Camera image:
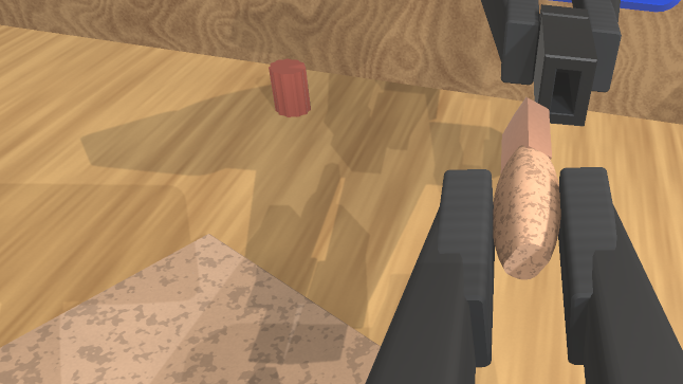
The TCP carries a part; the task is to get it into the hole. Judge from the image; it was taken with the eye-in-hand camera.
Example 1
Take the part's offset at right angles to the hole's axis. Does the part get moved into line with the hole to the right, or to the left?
right

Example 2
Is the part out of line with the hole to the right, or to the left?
left

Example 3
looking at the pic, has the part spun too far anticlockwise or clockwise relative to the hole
clockwise

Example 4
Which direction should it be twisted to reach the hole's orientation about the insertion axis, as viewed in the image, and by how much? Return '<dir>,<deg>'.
counterclockwise,25

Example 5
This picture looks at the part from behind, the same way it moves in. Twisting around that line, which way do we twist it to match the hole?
Counterclockwise.

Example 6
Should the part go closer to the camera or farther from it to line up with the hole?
Closer

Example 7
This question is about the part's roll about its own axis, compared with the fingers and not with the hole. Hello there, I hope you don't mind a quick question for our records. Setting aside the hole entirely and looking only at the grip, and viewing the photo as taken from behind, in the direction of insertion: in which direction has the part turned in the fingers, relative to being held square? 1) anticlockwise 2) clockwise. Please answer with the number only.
2

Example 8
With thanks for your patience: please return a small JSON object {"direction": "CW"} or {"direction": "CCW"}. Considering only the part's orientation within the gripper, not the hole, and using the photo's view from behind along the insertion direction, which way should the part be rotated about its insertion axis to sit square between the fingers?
{"direction": "CCW"}

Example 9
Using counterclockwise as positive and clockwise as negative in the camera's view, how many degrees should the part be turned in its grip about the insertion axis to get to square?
+32°
